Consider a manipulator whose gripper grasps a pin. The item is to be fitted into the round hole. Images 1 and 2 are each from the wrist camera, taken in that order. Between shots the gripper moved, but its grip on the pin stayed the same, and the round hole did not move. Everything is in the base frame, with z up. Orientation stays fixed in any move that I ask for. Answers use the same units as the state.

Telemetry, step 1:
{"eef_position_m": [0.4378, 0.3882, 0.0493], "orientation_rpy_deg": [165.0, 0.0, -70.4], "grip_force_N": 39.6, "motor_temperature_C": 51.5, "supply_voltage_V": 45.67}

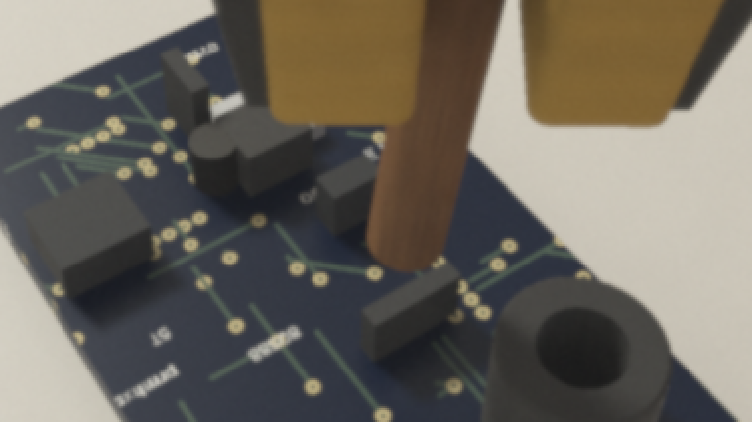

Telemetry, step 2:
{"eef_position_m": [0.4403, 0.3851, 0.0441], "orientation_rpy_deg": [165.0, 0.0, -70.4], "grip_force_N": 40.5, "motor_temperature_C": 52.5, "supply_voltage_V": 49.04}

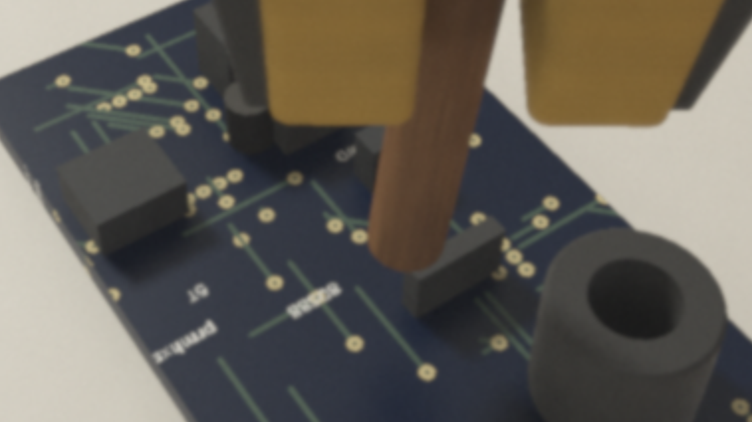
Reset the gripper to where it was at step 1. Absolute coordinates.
[0.4378, 0.3882, 0.0493]
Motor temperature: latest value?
52.5 C
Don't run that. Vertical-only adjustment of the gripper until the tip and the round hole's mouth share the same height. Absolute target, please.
[0.4403, 0.3851, 0.0436]
